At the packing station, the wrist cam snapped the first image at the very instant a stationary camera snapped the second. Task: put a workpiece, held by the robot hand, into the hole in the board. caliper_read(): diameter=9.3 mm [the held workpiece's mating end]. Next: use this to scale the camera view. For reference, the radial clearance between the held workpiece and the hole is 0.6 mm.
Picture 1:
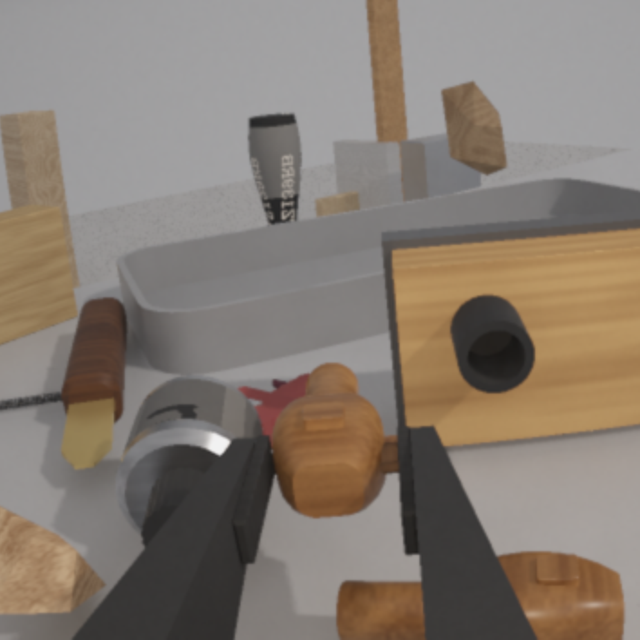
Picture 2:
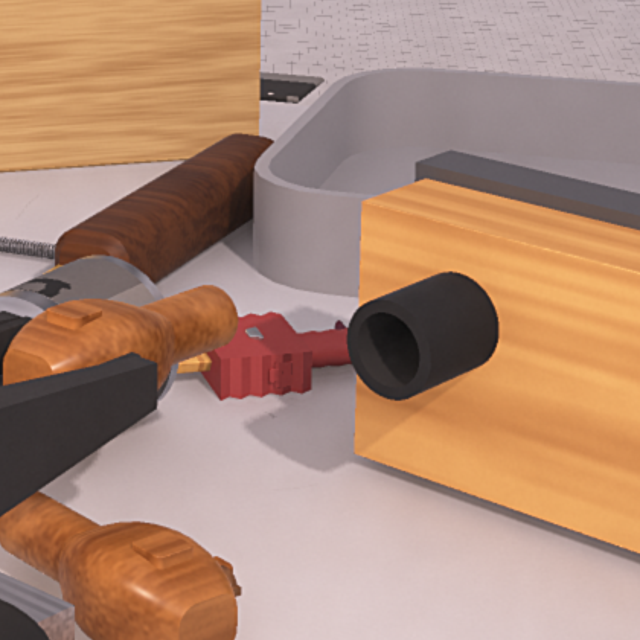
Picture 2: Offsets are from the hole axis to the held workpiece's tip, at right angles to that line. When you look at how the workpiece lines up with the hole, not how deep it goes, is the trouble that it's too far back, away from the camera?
Yes
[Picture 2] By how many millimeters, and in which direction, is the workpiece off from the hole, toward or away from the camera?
26.5 mm away from the camera
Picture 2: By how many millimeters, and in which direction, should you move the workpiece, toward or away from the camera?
26.5 mm toward the camera
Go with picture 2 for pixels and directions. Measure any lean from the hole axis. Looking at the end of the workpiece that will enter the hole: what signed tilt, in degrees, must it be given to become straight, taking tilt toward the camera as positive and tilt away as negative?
3°
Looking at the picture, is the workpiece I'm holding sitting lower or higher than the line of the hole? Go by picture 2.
higher
